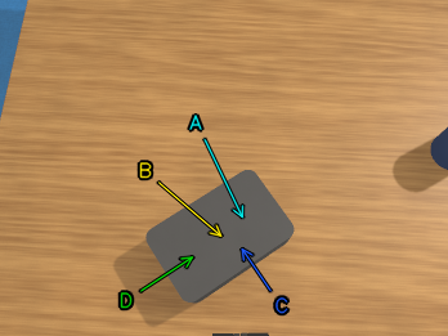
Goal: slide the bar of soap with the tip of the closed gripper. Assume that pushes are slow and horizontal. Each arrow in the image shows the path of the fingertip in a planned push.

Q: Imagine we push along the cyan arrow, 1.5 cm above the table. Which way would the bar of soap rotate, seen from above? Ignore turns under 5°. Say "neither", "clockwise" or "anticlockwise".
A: clockwise
